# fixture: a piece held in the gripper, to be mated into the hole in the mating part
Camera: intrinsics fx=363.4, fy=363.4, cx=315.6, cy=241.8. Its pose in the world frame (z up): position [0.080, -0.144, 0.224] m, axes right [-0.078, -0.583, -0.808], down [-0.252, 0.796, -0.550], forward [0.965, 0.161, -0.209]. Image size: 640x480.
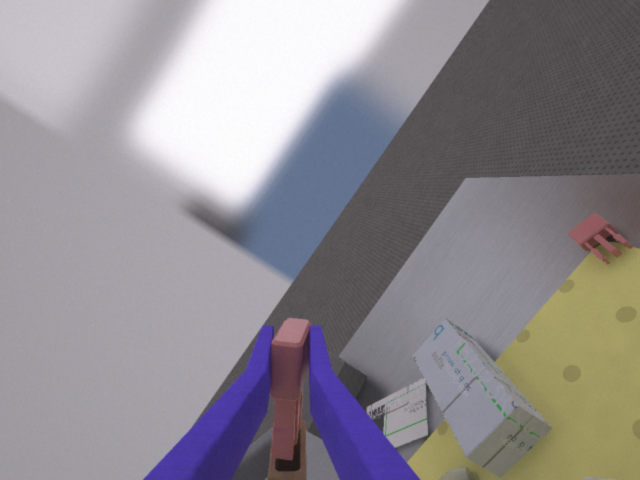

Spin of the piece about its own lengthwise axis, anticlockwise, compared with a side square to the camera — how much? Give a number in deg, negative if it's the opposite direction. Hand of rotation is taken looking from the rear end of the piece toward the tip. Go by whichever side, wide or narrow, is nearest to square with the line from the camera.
-10
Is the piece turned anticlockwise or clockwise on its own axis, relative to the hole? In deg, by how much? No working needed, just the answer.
10° clockwise
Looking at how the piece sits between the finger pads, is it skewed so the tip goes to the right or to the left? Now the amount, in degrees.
2° left
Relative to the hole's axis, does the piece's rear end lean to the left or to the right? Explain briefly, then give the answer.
Tip at (287, 441)
30 mm back along its center line: (291, 360)
If it were straight, that would be at (287, 366)
The difference has a component of 3.9 px to the right
At about 2.97 px/mm, that's 3.9 / 2.97 = 1.3 mm
Its rear end leans asin(1.3 / 30) = 2° that way, so its tip points to the left
=> Right
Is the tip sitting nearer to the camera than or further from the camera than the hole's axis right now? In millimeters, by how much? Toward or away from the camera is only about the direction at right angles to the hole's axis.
0.5 mm further
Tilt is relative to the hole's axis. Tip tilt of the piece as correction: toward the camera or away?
As correction, the tip should be tilted 7° away from the camera.
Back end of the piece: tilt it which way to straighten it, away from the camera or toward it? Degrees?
Toward the camera, 7°
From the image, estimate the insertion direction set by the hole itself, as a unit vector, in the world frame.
[0.00, 0.82, -0.57]
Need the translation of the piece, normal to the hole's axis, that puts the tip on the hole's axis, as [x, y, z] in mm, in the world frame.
[-0.5, -0.3, -0.4]
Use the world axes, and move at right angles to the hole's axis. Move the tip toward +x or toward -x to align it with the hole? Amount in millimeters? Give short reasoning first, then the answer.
Move to the right ≈ 0.5 mm, along [-0.01, -0.57, -0.82]
Move further from the camera ≈ -0.5 mm, along [1.00, 0.00, -0.01]
x: 0.5 × -0.01 + -0.5 × 1.0 = -0.5 mm
=> 0.5 mm -x
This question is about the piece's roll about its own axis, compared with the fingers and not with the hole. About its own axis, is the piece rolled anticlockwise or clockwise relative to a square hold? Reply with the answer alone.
Clockwise
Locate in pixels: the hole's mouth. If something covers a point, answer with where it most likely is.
(288, 445)
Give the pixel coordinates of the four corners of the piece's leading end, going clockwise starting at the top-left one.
(282, 424), (301, 426), (292, 460), (271, 457)
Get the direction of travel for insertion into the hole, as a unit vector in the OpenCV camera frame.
[-0.02, 0.97, 0.25]
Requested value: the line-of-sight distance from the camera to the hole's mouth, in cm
14.7 cm
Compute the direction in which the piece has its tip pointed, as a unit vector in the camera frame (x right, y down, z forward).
[-0.06, 0.99, 0.13]
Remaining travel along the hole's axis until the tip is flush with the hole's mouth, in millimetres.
1.3 mm
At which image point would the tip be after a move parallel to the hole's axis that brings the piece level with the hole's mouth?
(287, 444)
